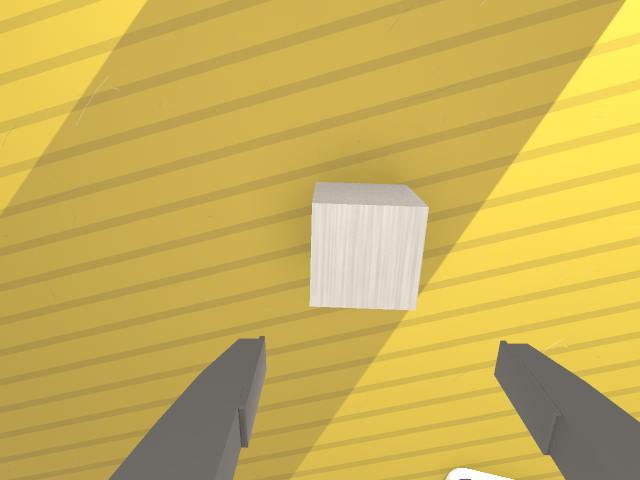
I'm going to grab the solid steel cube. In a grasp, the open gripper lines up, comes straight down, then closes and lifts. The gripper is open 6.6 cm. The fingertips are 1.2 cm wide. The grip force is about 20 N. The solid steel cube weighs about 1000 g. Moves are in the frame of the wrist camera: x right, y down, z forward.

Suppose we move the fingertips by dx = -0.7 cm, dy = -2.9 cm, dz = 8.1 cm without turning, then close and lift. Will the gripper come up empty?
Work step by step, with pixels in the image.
Open fingertips: (274, 246) and (405, 248)
Their height above the table: 3.3 cm
Way in: a finger hits the solid steel cube at (417, 251).
Answer: Yes
